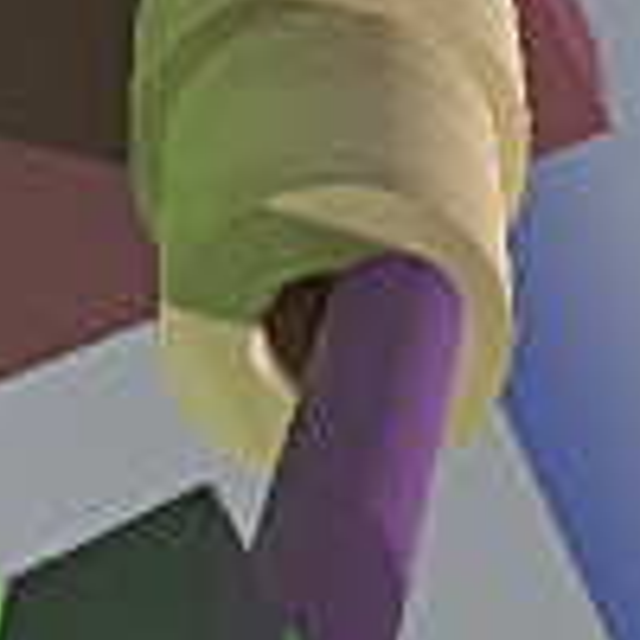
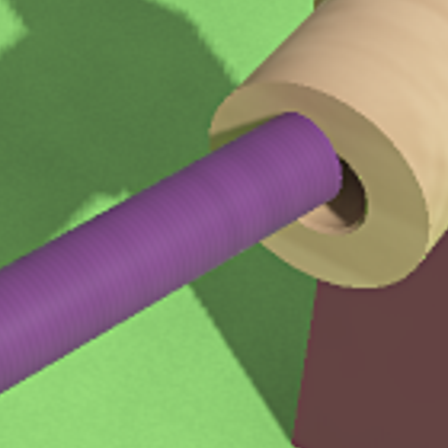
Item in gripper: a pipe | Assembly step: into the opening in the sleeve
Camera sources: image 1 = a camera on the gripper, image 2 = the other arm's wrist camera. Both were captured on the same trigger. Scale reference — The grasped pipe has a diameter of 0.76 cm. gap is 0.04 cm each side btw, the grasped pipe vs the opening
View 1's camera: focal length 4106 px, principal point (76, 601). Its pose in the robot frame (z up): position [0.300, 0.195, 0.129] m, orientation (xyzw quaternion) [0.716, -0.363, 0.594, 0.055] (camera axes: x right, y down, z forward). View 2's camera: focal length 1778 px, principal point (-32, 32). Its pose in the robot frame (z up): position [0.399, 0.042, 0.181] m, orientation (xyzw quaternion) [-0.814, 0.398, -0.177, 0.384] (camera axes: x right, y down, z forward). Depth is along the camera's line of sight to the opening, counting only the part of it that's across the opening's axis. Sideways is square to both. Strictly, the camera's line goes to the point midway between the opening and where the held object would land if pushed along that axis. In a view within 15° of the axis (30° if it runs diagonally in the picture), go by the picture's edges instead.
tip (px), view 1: (395, 317)
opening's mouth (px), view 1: (335, 340)
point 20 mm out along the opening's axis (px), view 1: (342, 548)
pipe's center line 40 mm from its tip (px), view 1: (326, 578)
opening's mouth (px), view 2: (314, 186)
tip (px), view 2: (305, 156)
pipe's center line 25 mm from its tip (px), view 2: (50, 302)
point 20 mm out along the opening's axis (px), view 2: (175, 342)
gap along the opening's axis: 1.2 mm
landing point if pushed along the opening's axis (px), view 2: (313, 148)
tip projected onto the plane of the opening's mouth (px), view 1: (395, 306)
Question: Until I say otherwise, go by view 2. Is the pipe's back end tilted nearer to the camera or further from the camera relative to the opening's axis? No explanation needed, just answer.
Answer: further
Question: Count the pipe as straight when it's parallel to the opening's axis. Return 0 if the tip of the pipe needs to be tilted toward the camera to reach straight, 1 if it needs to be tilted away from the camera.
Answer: 1
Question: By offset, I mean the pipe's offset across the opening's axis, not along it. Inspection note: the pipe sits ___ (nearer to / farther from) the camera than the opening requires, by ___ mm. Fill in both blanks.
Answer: Nearer to, 3.3 mm
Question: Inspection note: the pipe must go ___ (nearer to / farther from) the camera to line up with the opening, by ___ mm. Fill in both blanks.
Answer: Farther from, 3.3 mm
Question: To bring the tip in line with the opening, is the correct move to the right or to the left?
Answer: right
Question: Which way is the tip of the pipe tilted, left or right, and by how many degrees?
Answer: Right, 15 degrees
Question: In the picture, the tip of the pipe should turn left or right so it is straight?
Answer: left
